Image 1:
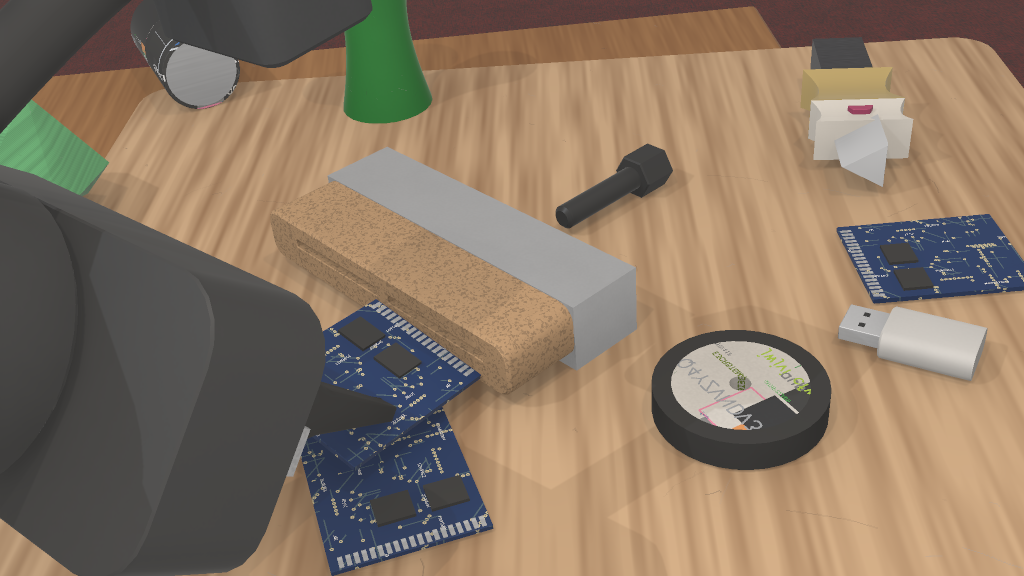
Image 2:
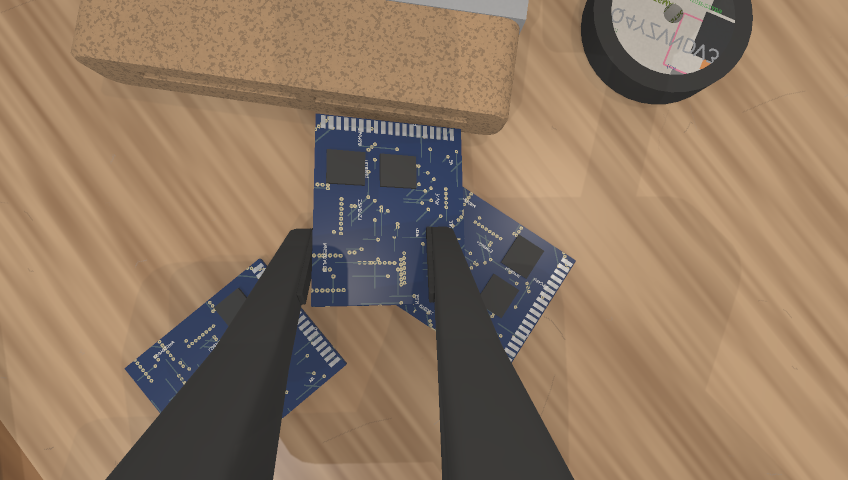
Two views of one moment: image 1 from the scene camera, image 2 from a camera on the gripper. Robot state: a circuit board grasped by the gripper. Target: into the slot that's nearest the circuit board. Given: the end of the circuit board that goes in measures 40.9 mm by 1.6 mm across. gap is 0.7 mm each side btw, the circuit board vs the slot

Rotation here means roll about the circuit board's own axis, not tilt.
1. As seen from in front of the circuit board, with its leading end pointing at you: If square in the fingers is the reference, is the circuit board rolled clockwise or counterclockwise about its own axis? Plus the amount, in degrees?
14° counterclockwise
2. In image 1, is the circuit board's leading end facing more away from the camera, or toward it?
Away
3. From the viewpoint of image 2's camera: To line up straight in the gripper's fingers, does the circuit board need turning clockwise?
No
